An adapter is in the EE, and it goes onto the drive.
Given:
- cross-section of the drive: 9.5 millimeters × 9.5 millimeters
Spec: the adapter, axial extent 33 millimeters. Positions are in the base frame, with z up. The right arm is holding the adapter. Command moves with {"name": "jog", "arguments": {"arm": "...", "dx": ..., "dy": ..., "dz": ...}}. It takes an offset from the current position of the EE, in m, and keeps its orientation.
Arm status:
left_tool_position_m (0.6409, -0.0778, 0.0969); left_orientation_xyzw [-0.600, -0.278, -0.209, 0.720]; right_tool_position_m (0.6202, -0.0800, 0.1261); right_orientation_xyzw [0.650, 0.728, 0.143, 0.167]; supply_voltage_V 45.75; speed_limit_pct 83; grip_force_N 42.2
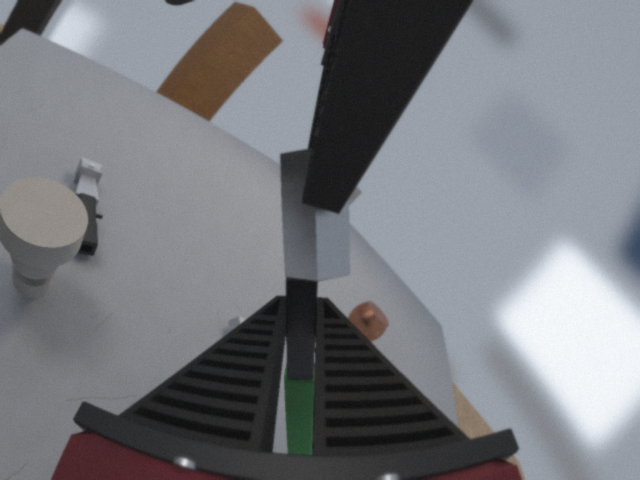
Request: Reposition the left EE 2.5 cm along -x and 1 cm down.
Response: {"name": "jog", "arguments": {"arm": "left", "dx": -0.0250, "dy": 0.0000, "dz": -0.0100}}
